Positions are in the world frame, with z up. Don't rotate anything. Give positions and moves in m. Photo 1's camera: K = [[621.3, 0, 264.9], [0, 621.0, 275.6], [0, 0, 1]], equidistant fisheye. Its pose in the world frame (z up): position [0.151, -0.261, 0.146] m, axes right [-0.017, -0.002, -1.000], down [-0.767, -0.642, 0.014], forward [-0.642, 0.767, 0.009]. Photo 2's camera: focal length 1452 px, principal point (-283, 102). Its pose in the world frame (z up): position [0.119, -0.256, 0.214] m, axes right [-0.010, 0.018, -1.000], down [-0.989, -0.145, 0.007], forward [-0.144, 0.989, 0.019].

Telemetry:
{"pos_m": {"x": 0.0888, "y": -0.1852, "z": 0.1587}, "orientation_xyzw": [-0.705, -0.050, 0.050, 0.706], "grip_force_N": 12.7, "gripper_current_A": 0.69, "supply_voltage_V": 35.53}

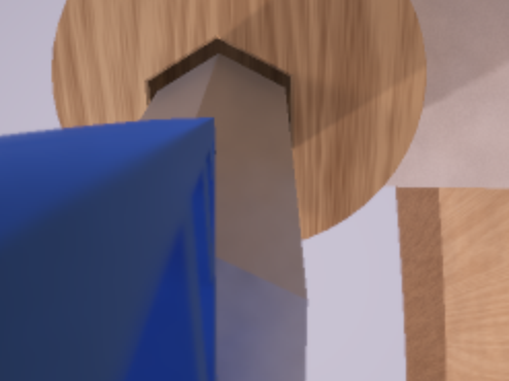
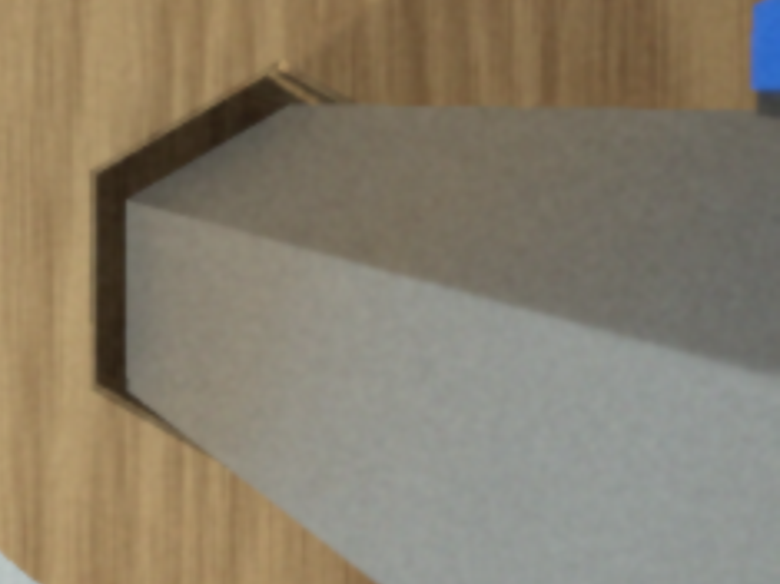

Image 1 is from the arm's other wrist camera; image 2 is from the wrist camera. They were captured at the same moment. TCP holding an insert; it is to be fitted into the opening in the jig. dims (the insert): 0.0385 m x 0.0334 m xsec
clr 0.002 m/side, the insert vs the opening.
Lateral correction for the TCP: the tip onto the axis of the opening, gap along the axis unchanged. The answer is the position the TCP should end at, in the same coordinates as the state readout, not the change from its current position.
{"x": 0.0901, "y": -0.1850, "z": 0.1592}
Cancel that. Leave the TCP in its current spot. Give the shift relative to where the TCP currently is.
{"x": 0.0000, "y": 0.0000, "z": 0.0000}
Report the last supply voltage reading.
35.53 V
